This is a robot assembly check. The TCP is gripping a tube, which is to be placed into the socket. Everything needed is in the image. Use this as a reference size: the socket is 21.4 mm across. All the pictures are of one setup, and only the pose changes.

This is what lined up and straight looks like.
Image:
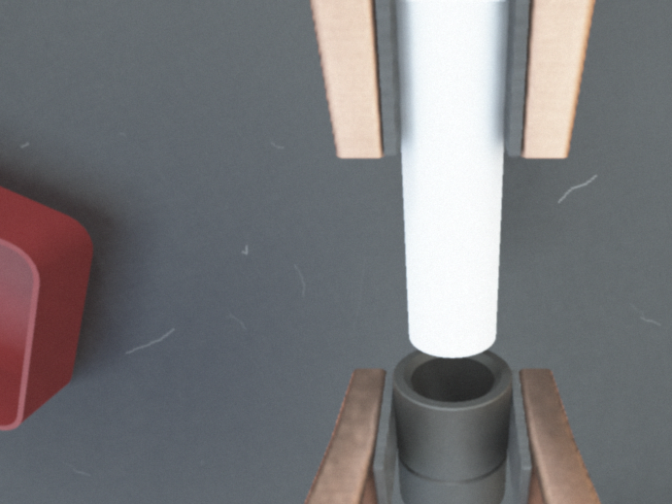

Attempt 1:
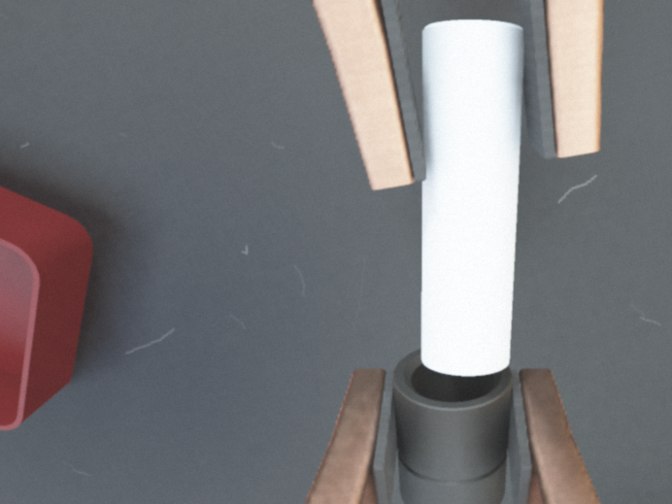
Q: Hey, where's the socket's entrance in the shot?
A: (452, 373)
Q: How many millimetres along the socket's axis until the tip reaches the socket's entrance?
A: 6.9 mm

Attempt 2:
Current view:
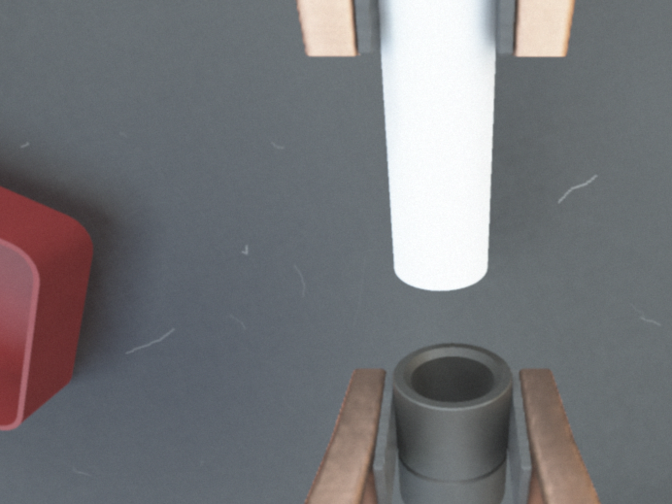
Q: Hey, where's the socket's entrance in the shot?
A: (452, 373)
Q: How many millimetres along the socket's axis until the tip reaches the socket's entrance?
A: 29.6 mm

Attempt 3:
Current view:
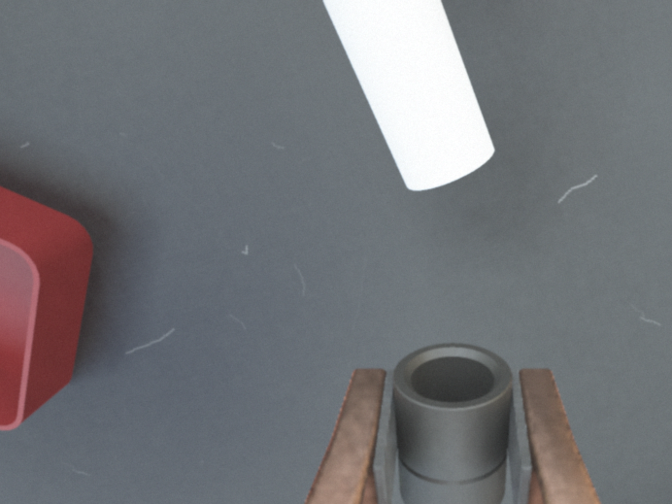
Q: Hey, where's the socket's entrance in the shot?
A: (452, 373)
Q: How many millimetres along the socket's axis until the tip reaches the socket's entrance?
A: 49.5 mm

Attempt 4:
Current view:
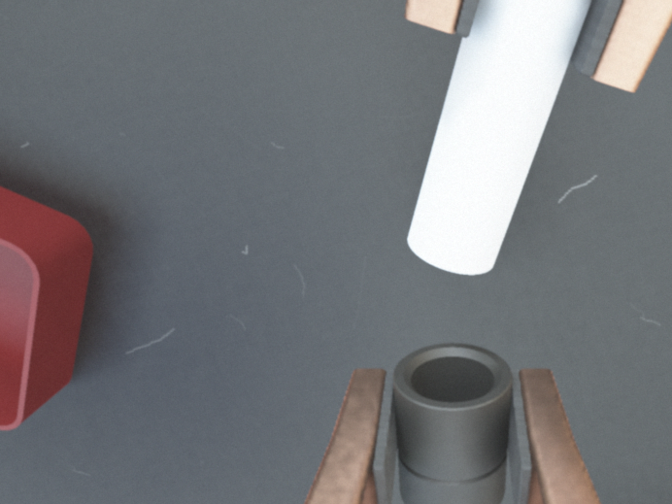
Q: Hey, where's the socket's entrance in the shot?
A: (452, 373)
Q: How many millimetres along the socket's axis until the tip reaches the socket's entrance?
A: 31.1 mm

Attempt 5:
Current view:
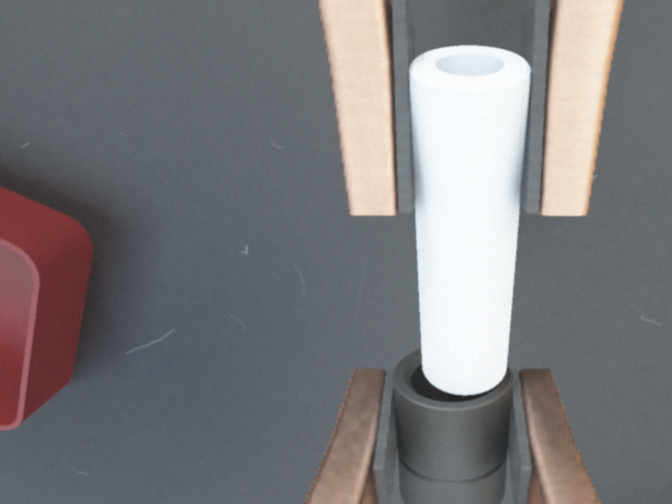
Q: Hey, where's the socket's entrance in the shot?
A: (452, 373)
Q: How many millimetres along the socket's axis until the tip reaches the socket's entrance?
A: 2.9 mm

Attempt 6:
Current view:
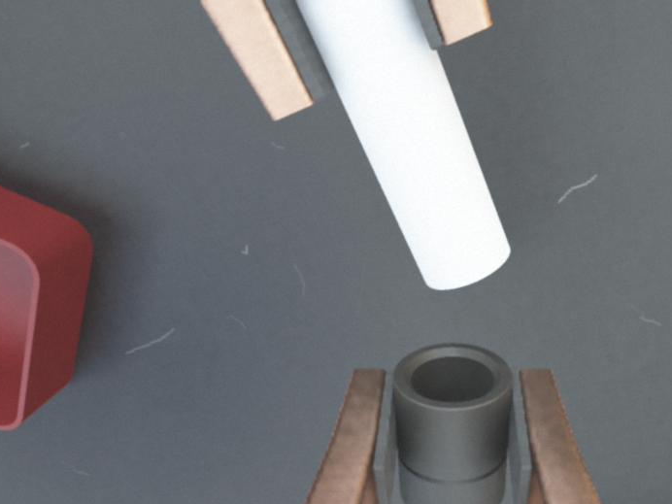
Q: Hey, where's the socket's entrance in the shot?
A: (452, 373)
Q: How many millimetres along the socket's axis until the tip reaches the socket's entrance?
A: 28.6 mm

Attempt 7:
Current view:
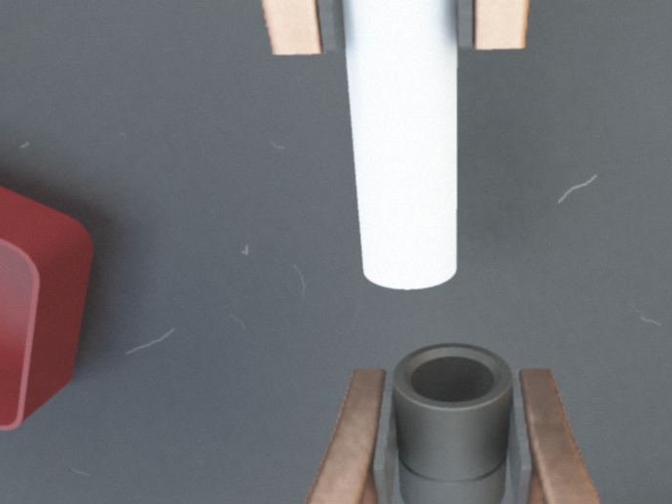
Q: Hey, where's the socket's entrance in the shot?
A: (452, 373)
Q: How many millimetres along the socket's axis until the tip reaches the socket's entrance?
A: 28.8 mm
